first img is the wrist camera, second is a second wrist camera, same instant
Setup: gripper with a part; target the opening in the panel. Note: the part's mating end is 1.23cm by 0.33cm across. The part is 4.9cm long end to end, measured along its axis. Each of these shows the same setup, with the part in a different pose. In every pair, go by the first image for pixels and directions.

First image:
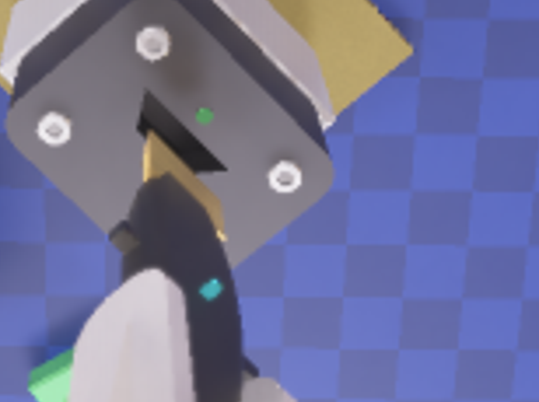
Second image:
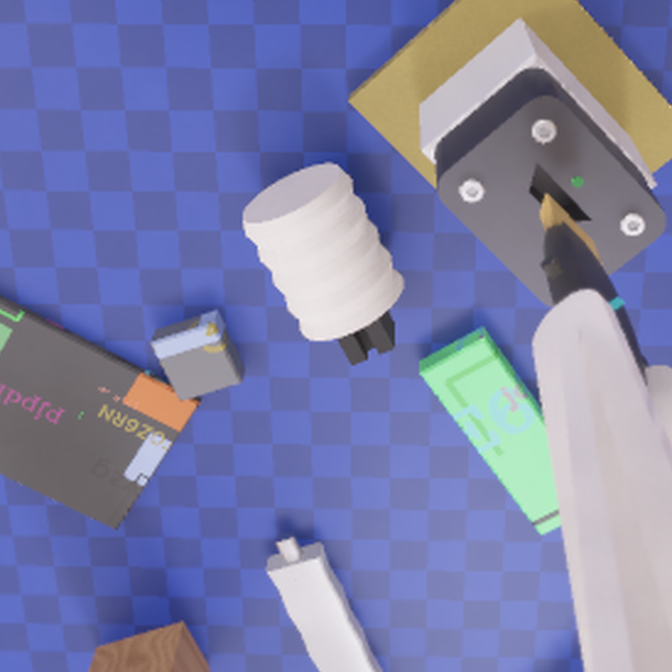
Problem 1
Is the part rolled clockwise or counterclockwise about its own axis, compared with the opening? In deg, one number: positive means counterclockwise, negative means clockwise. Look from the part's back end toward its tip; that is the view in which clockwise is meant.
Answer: 0

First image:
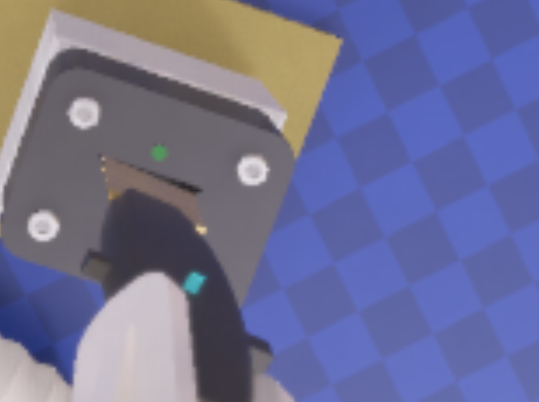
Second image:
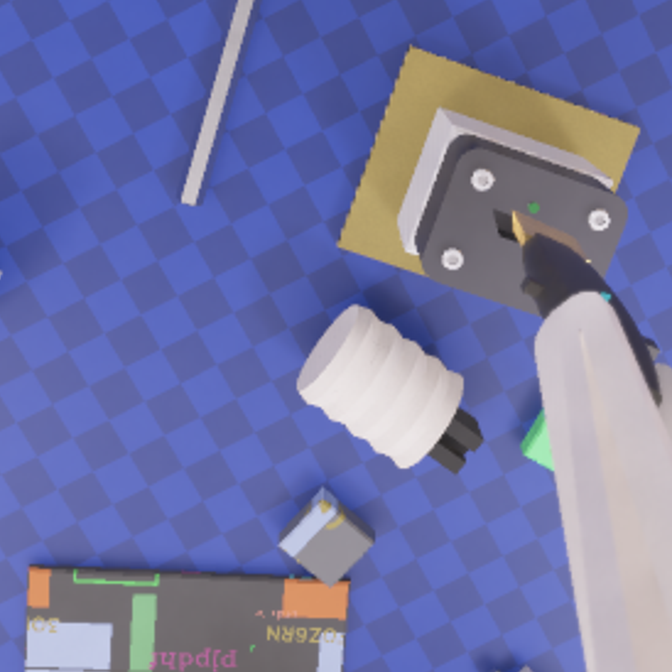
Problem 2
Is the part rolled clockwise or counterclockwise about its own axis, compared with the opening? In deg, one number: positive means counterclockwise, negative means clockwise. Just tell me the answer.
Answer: -6

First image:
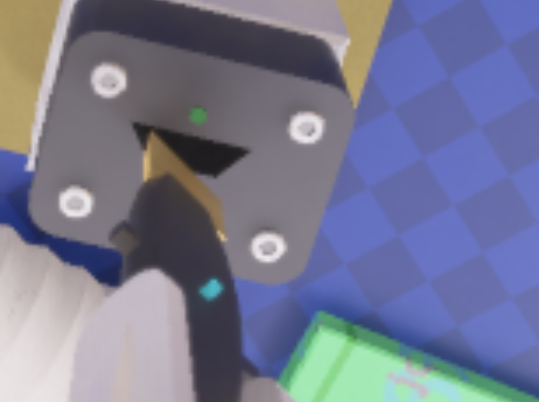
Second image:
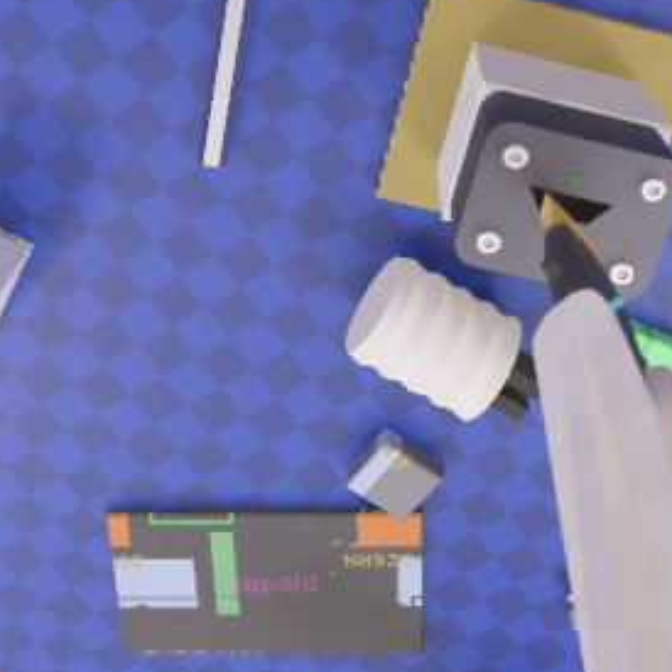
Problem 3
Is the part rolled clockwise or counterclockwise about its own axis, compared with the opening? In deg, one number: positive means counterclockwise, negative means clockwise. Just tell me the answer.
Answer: -33

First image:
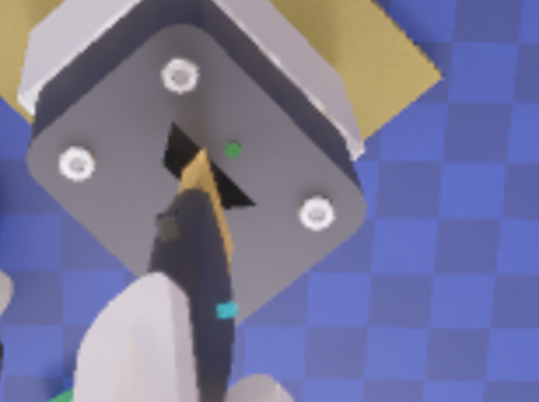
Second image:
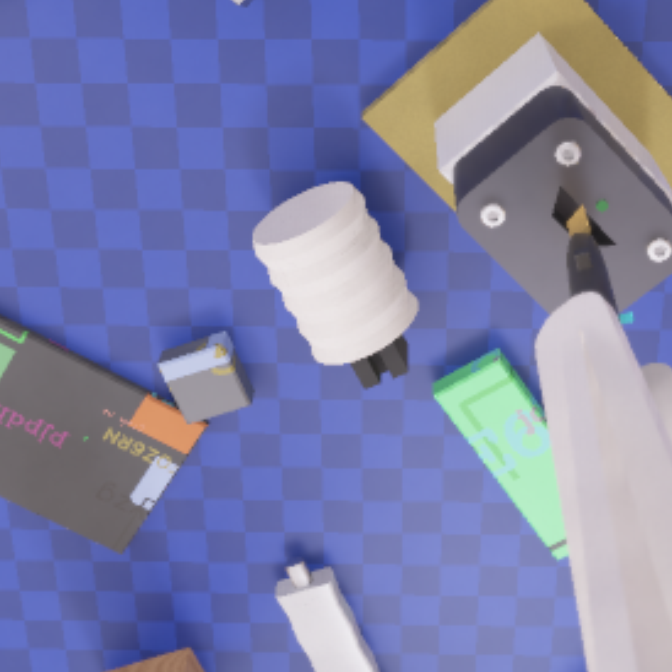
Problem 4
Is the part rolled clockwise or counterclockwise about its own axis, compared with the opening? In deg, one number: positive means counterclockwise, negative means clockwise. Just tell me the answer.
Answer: -26

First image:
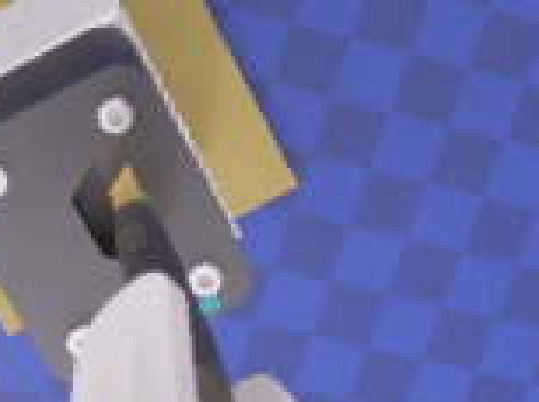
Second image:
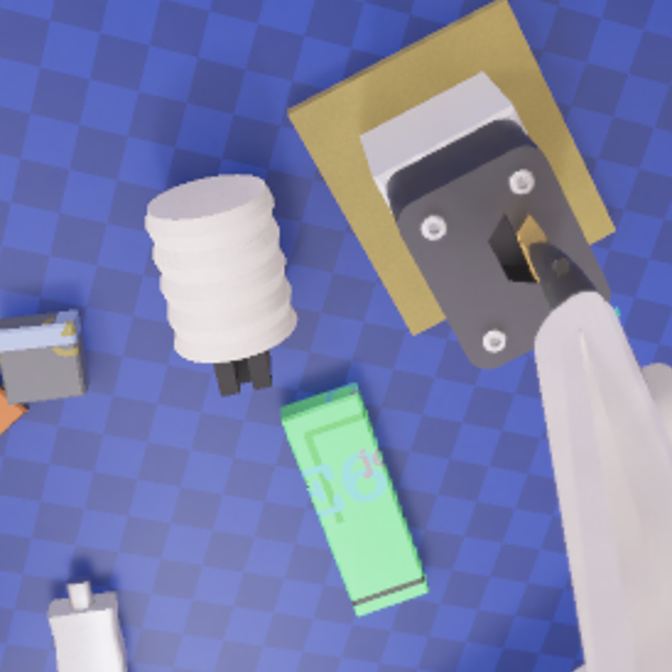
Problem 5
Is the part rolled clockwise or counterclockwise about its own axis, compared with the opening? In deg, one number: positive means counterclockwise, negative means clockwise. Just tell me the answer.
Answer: -4

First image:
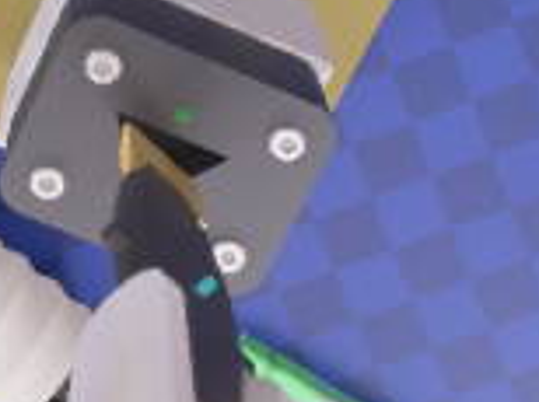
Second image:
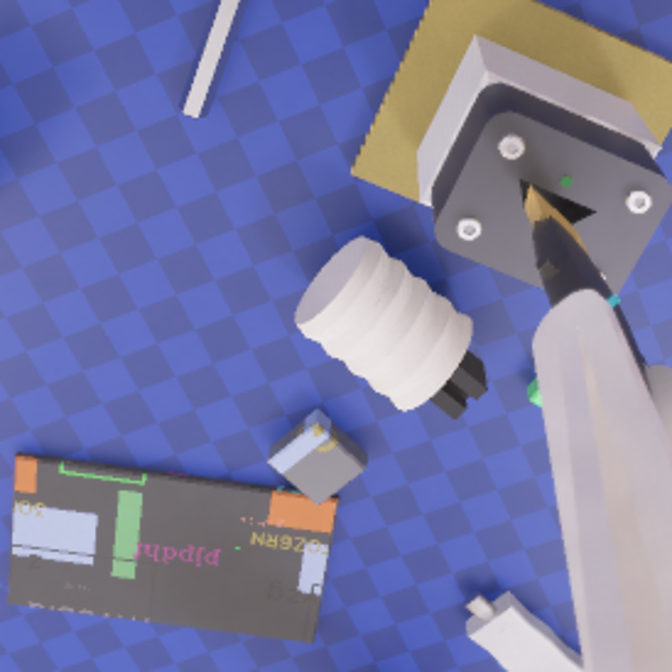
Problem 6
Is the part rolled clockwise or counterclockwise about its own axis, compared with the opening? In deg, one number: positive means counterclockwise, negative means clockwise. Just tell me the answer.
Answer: -22
